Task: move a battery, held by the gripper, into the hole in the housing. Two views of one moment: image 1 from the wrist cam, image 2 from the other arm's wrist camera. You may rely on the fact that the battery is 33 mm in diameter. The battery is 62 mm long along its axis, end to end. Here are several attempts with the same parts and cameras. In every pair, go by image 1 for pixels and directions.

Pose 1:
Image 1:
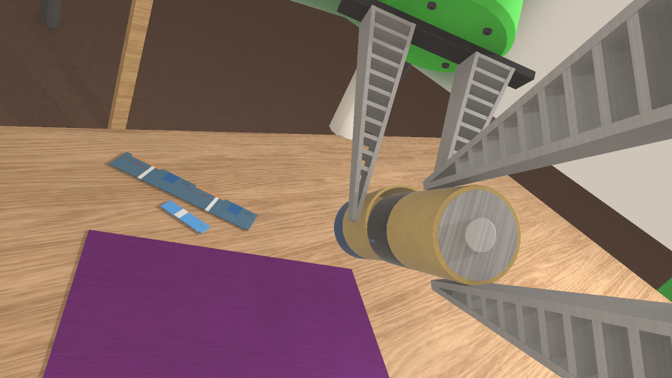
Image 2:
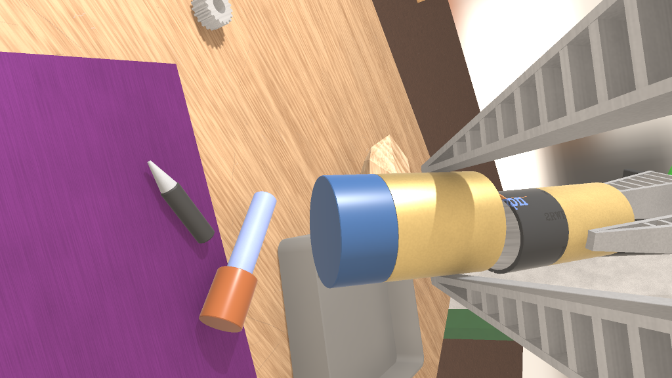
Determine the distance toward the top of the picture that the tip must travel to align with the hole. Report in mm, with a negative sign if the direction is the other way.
3
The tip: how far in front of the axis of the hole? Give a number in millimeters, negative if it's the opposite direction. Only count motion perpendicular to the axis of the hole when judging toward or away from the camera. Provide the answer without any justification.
7
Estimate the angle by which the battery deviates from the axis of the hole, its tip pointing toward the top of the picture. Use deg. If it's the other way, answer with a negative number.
4.1
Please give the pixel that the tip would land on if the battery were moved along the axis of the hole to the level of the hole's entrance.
(390, 229)
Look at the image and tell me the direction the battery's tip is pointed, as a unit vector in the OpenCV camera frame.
[-0.28, 0.05, 0.96]

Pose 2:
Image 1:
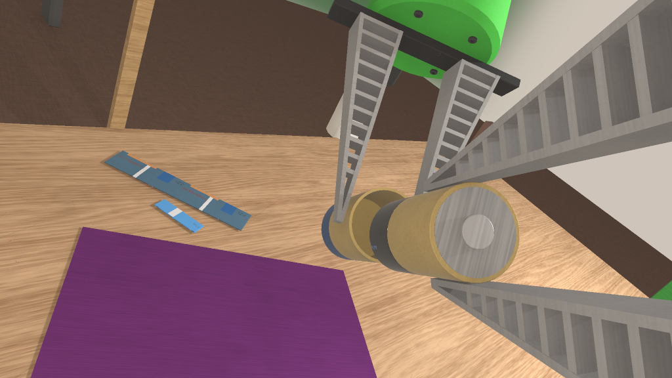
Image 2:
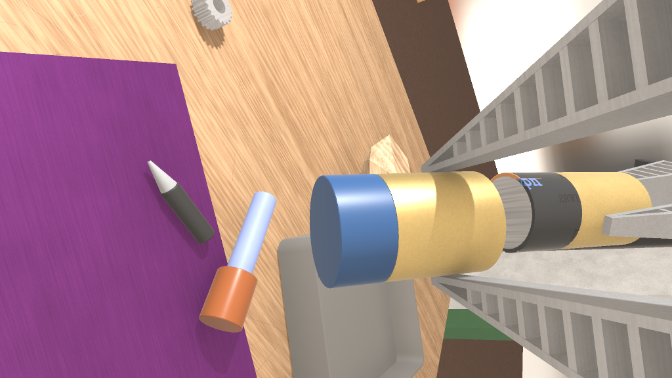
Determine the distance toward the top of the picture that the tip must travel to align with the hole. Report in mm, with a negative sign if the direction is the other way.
6
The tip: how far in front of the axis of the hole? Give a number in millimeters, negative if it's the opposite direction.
0
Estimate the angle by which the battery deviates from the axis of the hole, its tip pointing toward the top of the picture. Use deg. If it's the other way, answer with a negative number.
0.0
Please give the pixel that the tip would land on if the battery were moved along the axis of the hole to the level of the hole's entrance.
(387, 236)
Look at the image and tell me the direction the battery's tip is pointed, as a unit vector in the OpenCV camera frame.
[-0.24, 0.12, 0.96]
